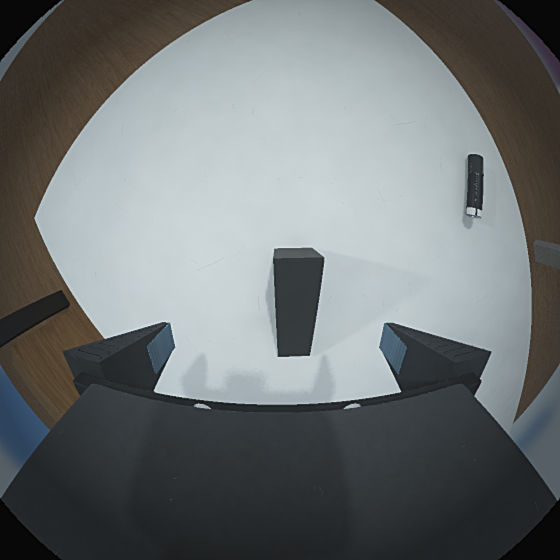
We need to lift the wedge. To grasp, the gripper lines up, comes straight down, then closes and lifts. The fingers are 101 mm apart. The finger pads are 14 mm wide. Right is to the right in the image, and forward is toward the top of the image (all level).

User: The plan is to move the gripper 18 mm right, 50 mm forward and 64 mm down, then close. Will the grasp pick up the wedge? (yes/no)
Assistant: no
